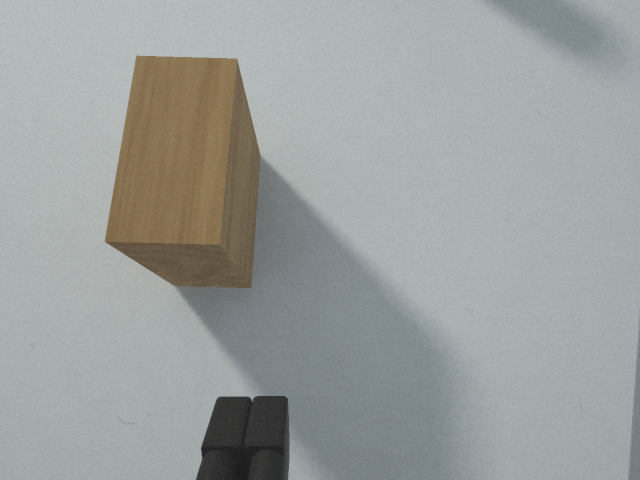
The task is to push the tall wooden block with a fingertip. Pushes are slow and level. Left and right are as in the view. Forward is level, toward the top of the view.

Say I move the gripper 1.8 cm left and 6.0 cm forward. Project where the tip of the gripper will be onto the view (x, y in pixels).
[208, 236]

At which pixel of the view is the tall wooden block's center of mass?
[201, 187]

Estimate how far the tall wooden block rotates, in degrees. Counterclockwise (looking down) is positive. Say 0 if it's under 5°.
0

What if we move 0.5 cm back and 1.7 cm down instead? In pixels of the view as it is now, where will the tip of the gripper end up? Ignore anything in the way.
[259, 439]

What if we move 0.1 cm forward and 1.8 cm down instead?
[261, 419]

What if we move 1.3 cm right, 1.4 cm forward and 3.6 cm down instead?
[300, 377]
